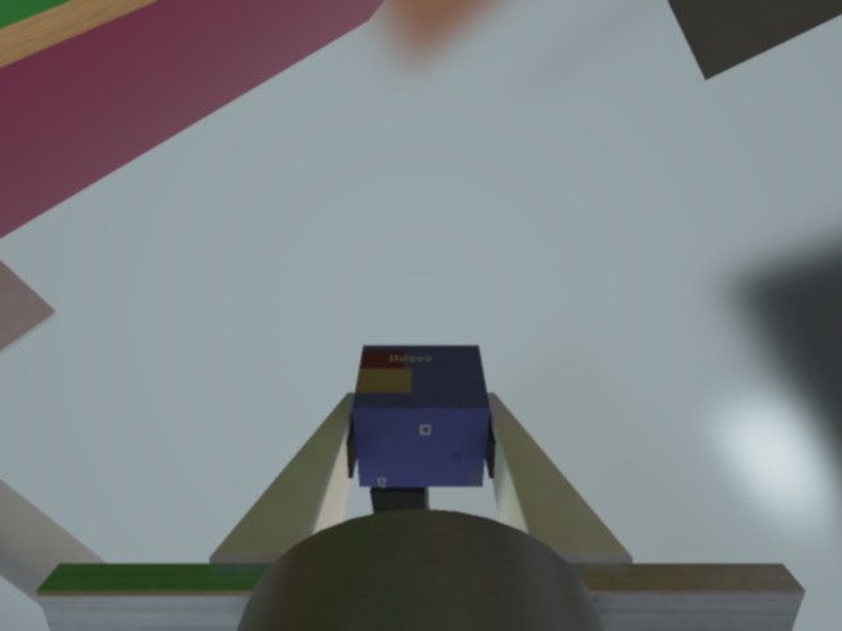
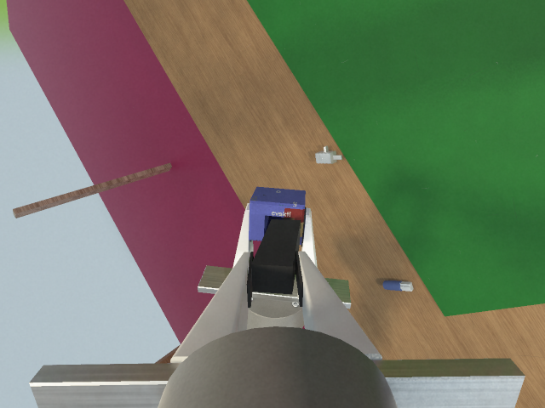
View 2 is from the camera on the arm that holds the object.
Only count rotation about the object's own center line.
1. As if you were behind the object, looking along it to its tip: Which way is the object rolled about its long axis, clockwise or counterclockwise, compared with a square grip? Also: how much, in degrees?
1° clockwise

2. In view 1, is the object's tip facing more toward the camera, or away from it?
toward

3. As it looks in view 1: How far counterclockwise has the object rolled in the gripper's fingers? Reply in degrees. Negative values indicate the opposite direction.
1
